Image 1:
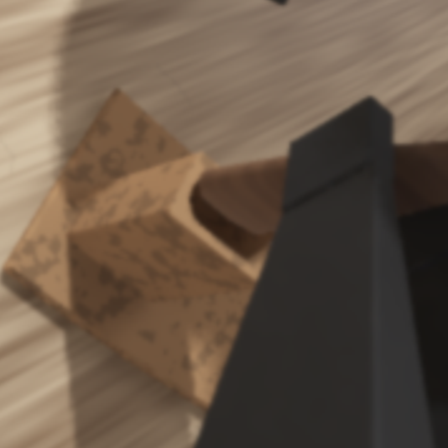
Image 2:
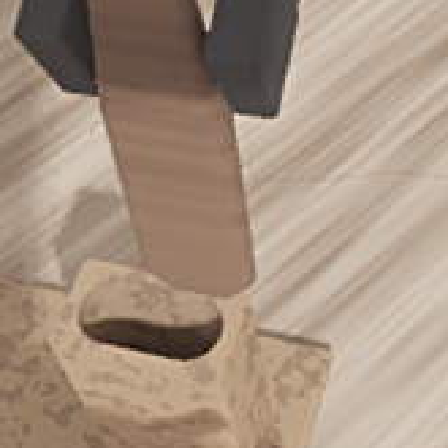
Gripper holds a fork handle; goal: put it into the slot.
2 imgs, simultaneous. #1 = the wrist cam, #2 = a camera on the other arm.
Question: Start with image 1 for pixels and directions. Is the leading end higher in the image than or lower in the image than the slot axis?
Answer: higher
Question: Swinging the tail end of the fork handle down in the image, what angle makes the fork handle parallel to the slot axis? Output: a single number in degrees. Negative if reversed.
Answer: -4.8
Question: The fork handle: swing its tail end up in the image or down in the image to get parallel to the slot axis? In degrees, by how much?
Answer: 4.8 degrees up
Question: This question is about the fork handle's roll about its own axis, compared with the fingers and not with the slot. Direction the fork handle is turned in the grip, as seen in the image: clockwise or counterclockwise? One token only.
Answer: clockwise
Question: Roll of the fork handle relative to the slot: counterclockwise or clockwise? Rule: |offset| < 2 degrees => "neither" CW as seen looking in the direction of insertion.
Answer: neither
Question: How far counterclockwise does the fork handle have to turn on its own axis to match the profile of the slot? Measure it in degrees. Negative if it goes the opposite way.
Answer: -0.1
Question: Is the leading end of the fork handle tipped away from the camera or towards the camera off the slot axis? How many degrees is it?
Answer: 3.2 degrees away
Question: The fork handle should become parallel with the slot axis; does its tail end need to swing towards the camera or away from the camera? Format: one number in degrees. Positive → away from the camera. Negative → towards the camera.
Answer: 3.2
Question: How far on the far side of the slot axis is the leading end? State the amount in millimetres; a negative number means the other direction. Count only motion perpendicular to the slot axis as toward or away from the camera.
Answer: -8.2
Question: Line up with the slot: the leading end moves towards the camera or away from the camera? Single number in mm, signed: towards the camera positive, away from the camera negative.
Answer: -8.2
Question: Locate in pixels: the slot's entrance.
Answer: (233, 220)
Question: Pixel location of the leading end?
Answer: (220, 202)
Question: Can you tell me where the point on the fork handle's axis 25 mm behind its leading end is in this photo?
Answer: (306, 192)
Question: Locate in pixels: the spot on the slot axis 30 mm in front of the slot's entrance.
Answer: (337, 195)
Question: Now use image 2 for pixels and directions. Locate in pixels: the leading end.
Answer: (203, 285)
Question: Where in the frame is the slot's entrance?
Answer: (150, 318)
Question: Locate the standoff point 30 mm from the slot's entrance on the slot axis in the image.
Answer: (109, 206)
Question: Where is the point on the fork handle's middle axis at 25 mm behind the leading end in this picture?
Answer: (179, 170)
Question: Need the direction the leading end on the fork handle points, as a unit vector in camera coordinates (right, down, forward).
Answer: [0.04, 0.64, 0.76]
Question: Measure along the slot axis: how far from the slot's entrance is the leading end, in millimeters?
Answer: 7.9 mm
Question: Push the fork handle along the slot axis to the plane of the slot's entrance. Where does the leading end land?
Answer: (210, 312)
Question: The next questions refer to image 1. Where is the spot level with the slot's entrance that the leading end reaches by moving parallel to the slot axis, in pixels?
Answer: (196, 208)
